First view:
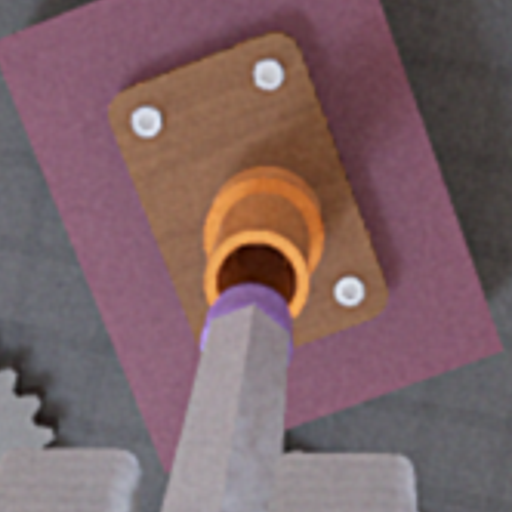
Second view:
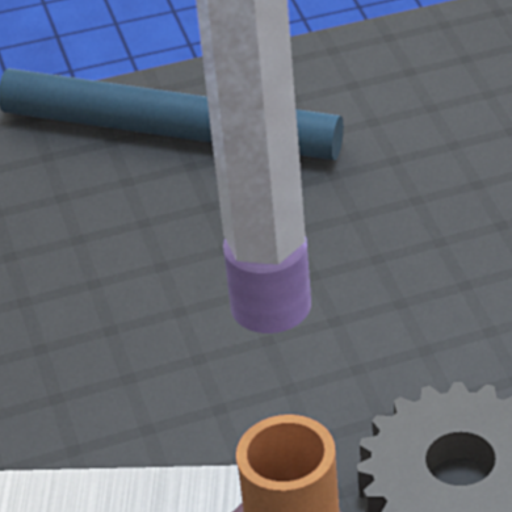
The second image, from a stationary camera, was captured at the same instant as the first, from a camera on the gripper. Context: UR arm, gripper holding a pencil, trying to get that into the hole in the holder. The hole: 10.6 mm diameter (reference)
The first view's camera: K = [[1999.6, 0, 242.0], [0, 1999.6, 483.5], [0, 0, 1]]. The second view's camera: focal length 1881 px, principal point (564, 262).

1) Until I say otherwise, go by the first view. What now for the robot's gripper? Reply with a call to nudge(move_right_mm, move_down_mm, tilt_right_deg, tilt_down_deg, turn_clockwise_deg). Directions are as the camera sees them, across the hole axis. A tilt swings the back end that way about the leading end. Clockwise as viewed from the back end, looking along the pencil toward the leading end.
nudge(0.0, -0.1, 0, 0, 0)
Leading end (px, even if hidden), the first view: (250, 326)
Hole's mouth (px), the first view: (256, 282)
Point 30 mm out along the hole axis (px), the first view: (249, 329)
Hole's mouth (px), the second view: (285, 451)
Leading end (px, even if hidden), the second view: (271, 310)
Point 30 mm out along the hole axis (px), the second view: (270, 296)
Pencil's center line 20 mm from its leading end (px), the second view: (260, 191)
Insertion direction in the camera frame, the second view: [-0.04, 0.72, 0.70]
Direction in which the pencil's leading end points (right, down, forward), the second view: [-0.04, 0.72, 0.69]
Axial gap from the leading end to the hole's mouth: 27.5 mm
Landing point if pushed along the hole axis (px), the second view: (285, 451)
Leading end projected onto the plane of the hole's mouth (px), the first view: (257, 283)
